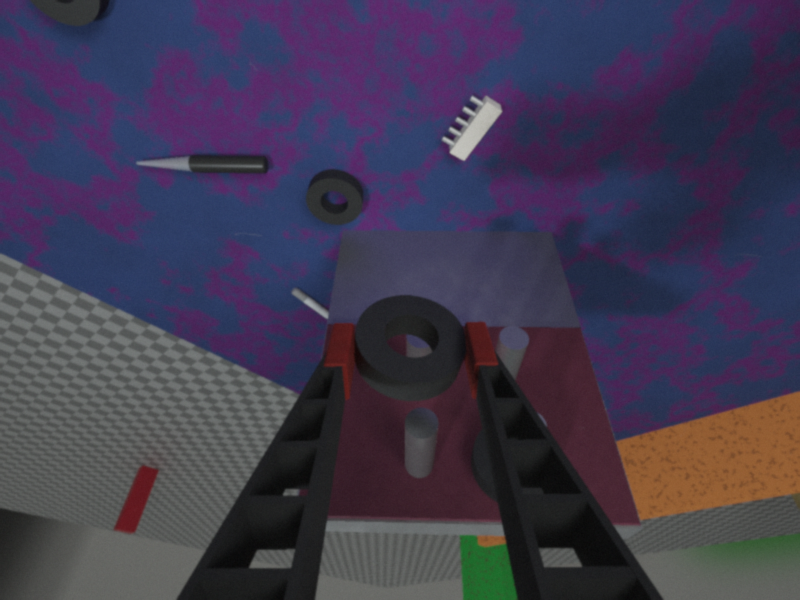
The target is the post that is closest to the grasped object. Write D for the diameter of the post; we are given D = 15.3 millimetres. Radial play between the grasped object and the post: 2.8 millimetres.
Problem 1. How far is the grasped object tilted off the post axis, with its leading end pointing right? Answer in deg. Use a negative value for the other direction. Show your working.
Leading end at x=407, y=354
10 mm back along its center line: x=410, y=339
If it were straight, that would be at x=407, y=340
The difference has a component of 3.4 px right
At about 2.61 px/mm, that's 3.4 / 2.61 = 1.3 mm
Its rear end leans asin(1.3 / 10) = 7° that way, so its leading end points left
So: -7
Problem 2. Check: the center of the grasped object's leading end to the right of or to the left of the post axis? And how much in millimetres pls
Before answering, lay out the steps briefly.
Leading end at x=407, y=354, post at x=421, y=422
Gap along the axis ≈ 41.7 mm
Pushed straight on, it lands at x=407, y=405
Its miss has a component of 14.8 px left
Scale that way ≈ 2.15 px/mm
Offset = 14.8 / 2.15 = 6.9 mm
So: 6.9 mm left
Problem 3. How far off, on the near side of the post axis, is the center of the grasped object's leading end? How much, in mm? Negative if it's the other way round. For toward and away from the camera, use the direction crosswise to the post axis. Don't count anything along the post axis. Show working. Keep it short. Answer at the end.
Leading end at x=407, y=354, post at x=421, y=422
Gap along the axis ≈ 41.7 mm
Pushed straight on, it lands at x=407, y=405
Its miss has a component of 17.2 px to the far side
Scale that way ≈ 1.98 px/mm
Offset = 17.2 / 1.98 = 8.7 mm
So: -8.7
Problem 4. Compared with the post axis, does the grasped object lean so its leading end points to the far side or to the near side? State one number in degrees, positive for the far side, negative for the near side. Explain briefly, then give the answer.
Leading end at x=407, y=354
10 mm back along its center line: x=410, y=339
If it were straight, that would be at x=407, y=340
The difference has a component of 1.2 px to the far side
At about 2.11 px/mm, that's 1.2 / 2.11 = 0.6 mm
Its rear end leans asin(0.6 / 10) = 3° that way, so its leading end points to the near side
So: -3
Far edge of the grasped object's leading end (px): x=408, y=315
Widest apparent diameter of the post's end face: 34 px
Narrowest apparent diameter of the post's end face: 31 px
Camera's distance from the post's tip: 21.0 cm
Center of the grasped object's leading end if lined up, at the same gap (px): x=424, y=374
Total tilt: 8°
